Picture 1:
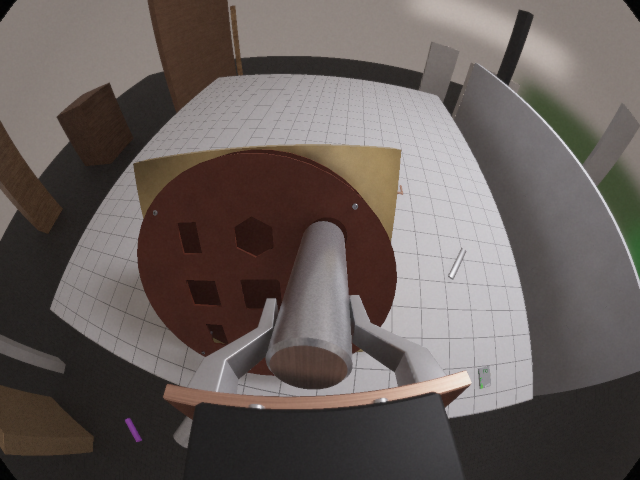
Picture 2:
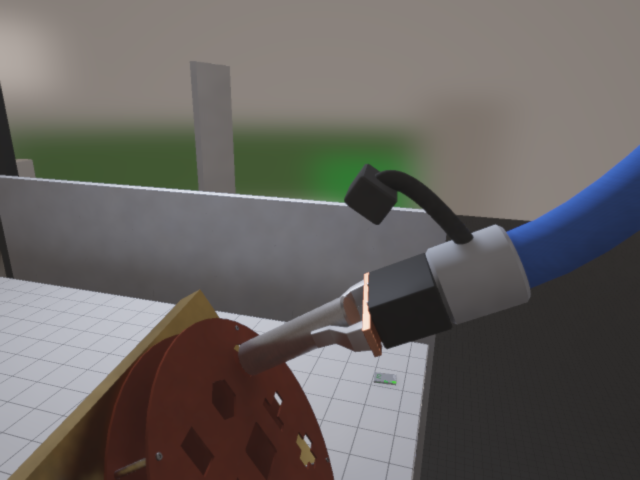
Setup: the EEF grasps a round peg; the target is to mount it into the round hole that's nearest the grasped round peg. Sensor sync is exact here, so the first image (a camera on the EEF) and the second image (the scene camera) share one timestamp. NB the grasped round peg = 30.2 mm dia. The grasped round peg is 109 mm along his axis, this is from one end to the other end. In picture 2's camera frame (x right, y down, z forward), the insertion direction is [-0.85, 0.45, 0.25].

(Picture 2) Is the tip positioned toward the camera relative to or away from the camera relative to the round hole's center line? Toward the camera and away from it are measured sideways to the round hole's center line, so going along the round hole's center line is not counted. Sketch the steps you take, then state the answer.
Picture 2: tip at [248, 359], round hole at [244, 360]
Picture 1: tip at [323, 240], round hole at [326, 236]
Let g be the gap along the axis, d the offset away from picture 2's camera, and s the offset downward in picture 2
s ≈ 1.1 mm
In picture 2 it looks 3.5 mm out along the axis: 0.87 g + 0.5 d = 3.5
In picture 1 it looks -2.8 mm across the axis (right is positive): 0.84 d - 0.54 s = -2.8
Solving: g = 5.5 mm, d = -2.6 mm
Answer: Toward

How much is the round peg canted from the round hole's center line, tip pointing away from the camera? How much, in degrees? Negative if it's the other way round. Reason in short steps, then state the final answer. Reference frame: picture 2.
Tip at [248, 359]
50 mm back along its center line: [293, 339]
If it were straight, that would be at [295, 337]
The difference has a component of 2.7 px toward the camera
At about 0.47 px/mm, that's 2.7 / 0.47 = 5.7 mm
Its tail end leans asin(5.7 / 50) = 7° that way, so its tip points away from the camera
Answer: 7

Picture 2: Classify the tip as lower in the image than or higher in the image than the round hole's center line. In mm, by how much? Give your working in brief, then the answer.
Tip at [248, 359], round hole at [244, 360]
Gap along the axis ≈ 5.5 mm
Pushed straight in, it lands at [243, 361]
Its miss has a component of 1.3 px down in the image
Scale that way ≈ 1.13 px/mm
Offset = 1.3 / 1.13 = 1.2 mm
Answer: Lower, 1.2 mm
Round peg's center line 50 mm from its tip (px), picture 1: [319, 277]
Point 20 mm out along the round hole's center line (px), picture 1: [329, 249]
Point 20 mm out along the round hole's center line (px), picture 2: [262, 351]
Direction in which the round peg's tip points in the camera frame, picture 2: [-0.82, 0.44, 0.36]
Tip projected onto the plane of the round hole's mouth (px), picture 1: [322, 237]
